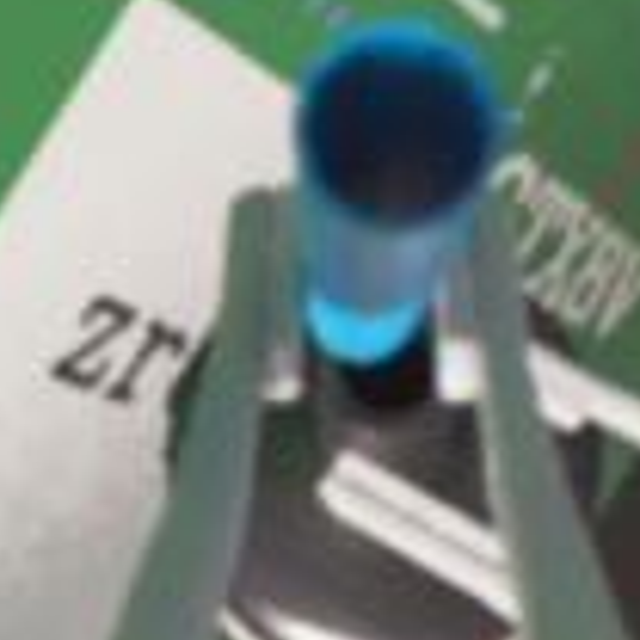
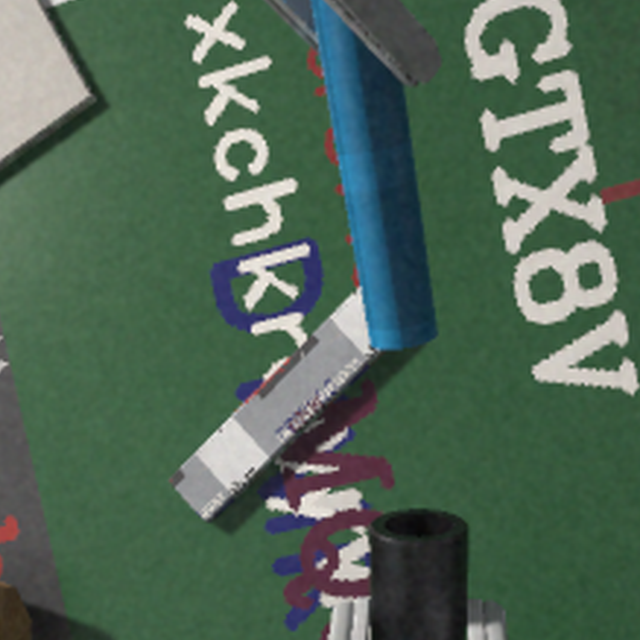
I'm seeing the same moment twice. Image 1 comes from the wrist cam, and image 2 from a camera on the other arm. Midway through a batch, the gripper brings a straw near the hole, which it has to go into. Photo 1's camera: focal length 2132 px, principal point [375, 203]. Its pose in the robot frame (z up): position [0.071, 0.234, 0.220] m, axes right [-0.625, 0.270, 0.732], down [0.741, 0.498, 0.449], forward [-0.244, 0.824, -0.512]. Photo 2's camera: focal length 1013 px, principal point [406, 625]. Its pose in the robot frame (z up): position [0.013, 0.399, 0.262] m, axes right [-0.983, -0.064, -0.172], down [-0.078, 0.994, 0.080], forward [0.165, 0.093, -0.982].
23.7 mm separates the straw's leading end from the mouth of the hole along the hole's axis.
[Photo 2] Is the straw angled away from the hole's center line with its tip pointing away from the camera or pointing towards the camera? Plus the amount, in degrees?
6° away
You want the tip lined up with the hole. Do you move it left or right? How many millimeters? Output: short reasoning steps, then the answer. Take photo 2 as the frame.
Tip at [404, 338], hole at [419, 524]
Gap along the axis ≈ 23.7 mm
Pushed straight in, it lands at [404, 519]
Its miss has a component of 14.6 px left
Scale that way ≈ 7.54 px/mm
Offset = 14.6 / 7.54 = 1.9 mm
So: 1.9 mm right
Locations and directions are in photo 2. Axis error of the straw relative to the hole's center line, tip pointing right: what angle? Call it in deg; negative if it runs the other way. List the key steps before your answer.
Tip at [404, 338]
30 mm back along its center line: [361, 63]
If it were straight, that would be at [403, 60]
The difference has a component of 41.3 px left
At about 9.16 px/mm, that's 41.3 / 9.16 = 4.5 mm
Its rear end leans asin(4.5 / 30) = 9° that way, so its tip points right
So: 9
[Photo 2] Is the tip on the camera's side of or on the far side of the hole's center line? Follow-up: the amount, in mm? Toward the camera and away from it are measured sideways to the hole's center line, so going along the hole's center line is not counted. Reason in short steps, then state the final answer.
Photo 2: tip at [404, 338], hole at [419, 524]
Photo 1: tip at [362, 305], hole at [389, 364]
Let g be the gap along the axis, d the offset away from photo 2's camera, and s the offset to the right in photo 2
s ≈ -1.9 mm
In photo 2 it looks 22.8 mm out along the axis: 0.94 g + 0.34 d = 22.8
In photo 1 it looks -2.4 mm across the axis (right is positive): -0.91 d + 0.42 s = -2.4
Solving: g = 23.6 mm, d = 1.8 mm
So: 1.8 mm to the far side
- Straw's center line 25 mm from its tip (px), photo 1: [368, 274]
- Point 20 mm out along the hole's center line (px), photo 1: [393, 306]
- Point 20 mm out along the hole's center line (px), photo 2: [419, 371]
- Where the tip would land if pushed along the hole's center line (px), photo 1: [361, 374]
